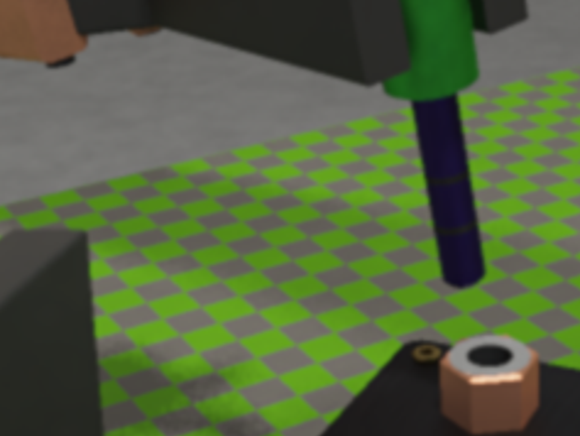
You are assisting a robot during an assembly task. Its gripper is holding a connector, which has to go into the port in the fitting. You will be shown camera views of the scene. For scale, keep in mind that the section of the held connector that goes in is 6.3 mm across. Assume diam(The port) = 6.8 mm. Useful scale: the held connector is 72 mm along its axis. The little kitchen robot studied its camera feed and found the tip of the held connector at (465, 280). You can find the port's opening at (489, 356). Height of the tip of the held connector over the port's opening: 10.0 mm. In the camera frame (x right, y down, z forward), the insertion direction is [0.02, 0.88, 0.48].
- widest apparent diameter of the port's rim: 48 px
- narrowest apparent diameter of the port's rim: 24 px
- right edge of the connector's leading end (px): (480, 278)
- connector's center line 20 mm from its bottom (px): (443, 151)
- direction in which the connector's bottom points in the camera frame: [0.14, 0.85, 0.50]
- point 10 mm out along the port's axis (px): (489, 293)
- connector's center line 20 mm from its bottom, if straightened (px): (462, 147)
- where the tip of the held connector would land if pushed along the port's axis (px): (466, 342)

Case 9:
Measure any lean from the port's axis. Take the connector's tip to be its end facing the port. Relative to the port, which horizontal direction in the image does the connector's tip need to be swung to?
Left

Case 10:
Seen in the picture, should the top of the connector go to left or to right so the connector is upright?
right

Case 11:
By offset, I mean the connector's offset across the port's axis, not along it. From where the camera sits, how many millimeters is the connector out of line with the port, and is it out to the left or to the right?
3.3 mm, to the left

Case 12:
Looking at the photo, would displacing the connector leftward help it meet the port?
No

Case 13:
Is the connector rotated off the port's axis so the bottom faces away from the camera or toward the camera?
away

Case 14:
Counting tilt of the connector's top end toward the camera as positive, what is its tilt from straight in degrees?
2°

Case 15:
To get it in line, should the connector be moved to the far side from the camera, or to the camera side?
To the camera side, 4.0 mm.

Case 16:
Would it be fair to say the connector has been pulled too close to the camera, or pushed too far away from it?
pushed
